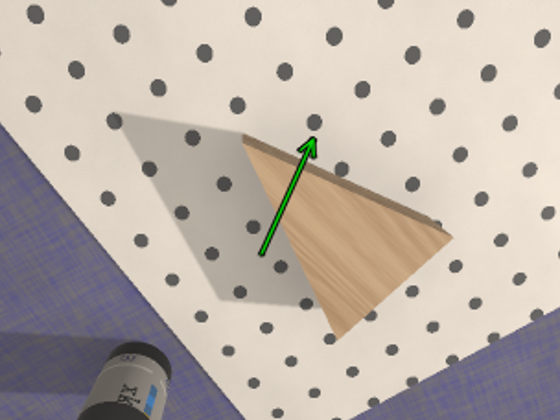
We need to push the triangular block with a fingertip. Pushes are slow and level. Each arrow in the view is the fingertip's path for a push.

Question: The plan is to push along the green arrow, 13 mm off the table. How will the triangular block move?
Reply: It slides, and turns clockwise by about 40° (seen from above).

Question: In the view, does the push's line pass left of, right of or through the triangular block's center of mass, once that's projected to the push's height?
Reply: Left of it

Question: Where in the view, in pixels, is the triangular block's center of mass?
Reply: (340, 234)

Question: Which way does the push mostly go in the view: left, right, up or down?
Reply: up

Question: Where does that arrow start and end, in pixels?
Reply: From (261, 253) to (312, 139)
